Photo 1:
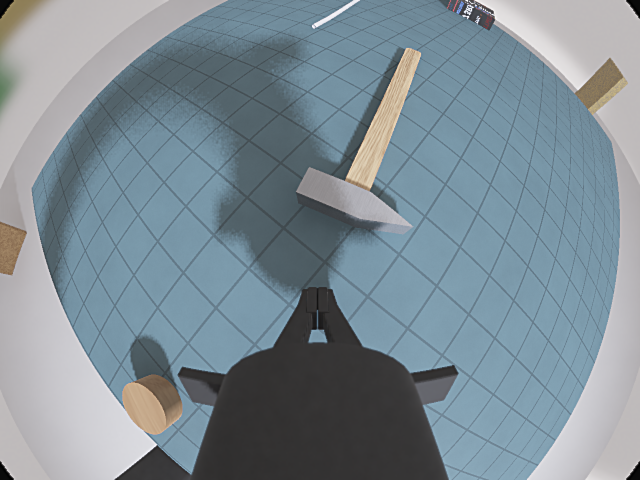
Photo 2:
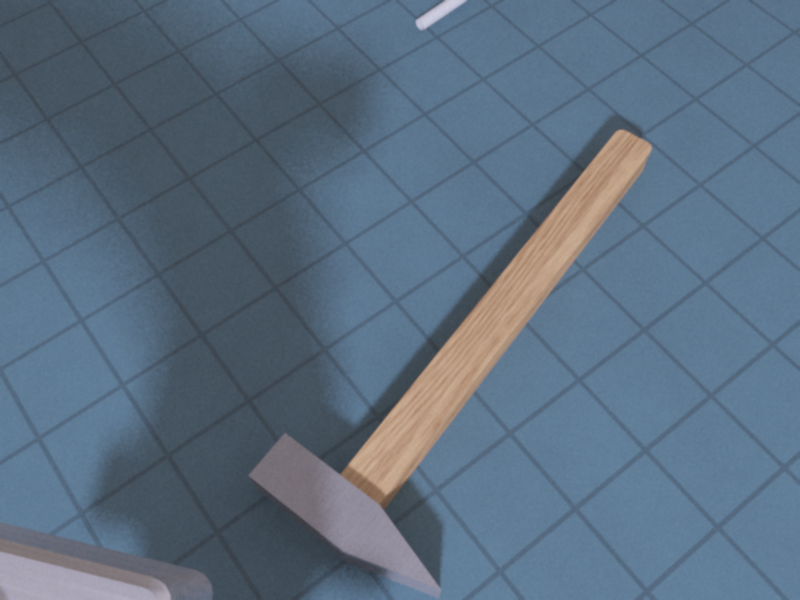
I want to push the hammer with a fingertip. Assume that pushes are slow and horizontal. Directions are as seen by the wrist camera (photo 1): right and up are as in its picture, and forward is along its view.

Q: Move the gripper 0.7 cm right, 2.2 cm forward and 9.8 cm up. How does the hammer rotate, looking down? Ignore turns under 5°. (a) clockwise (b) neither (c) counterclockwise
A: a

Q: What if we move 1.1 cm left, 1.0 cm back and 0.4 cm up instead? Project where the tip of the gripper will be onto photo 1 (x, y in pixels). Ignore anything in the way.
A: [300, 292]
